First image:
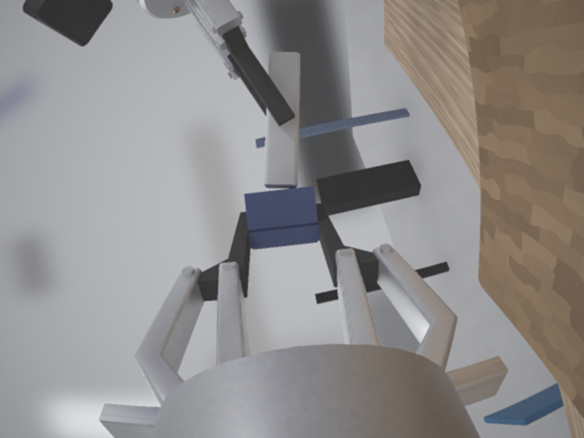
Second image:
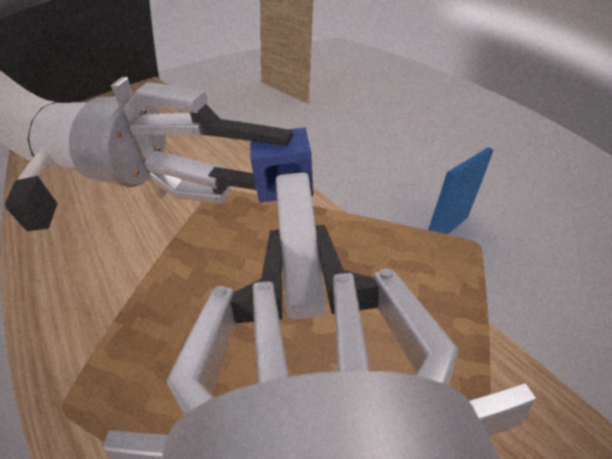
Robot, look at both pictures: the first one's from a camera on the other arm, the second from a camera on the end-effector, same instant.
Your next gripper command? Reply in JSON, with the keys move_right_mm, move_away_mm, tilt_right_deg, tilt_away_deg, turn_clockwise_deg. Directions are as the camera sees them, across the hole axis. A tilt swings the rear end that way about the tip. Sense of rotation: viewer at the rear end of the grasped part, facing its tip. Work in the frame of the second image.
{"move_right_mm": -4.5, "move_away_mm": -1.2, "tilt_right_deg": 2, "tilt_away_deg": -7, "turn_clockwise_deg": 0}
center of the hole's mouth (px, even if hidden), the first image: (279, 193)
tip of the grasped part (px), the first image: (280, 187)
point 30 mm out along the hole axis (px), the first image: (273, 134)
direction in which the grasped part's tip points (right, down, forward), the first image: [-0.02, 1.00, 0.01]
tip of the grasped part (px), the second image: (292, 183)
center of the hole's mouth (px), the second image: (283, 178)
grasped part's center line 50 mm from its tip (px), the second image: (301, 267)
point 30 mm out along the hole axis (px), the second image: (288, 219)
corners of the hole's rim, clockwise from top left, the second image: (264, 167), (299, 163), (301, 189), (268, 193)
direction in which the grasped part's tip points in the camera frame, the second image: [-0.11, -0.83, 0.55]
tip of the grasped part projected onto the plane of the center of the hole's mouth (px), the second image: (292, 179)
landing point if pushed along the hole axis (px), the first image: (281, 193)
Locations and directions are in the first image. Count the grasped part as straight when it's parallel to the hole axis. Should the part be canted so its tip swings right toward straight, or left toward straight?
Right
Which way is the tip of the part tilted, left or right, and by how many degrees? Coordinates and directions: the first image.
Left, 7 degrees
